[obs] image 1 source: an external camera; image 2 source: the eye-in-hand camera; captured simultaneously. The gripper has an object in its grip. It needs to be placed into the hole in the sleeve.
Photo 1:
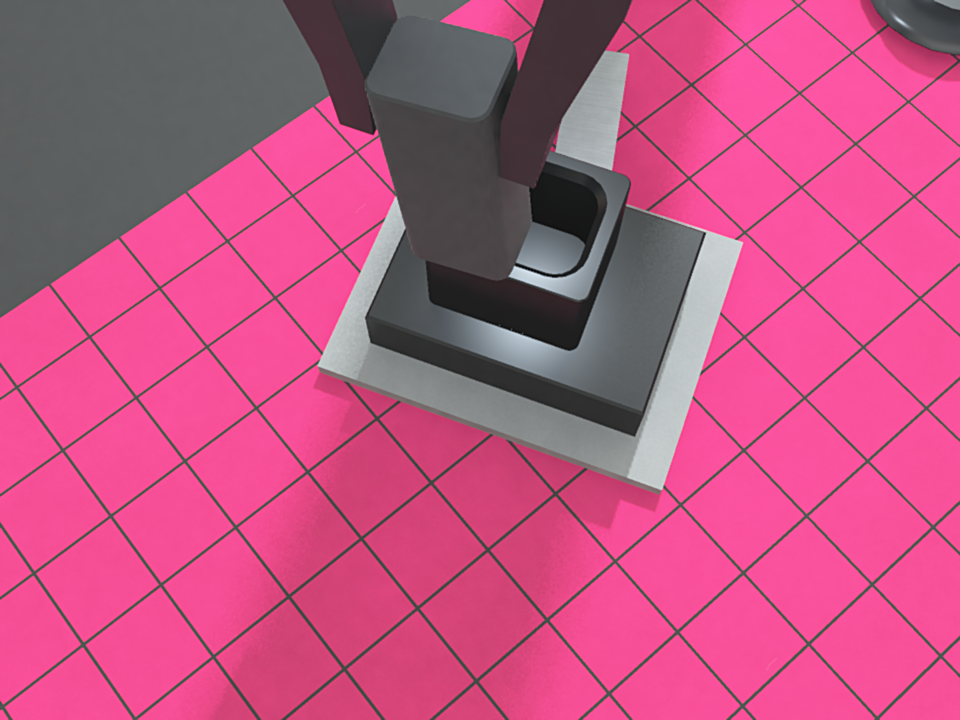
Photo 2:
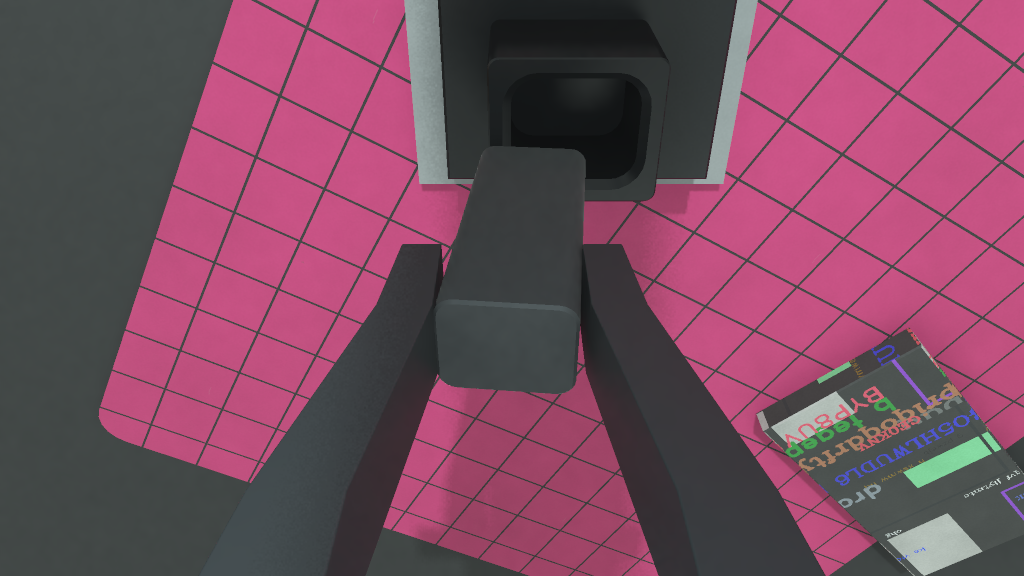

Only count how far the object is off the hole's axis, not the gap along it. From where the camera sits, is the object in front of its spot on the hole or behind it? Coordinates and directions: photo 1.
in front
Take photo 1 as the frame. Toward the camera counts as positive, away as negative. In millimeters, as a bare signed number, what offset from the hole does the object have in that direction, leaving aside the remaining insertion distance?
8.2
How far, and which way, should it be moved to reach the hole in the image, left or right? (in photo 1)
13.4 mm right
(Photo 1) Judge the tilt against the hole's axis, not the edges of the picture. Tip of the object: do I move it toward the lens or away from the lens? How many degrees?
Away from the lens, 2.0°
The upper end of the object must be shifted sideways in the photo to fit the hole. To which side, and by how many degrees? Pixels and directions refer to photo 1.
Right, 5.2°
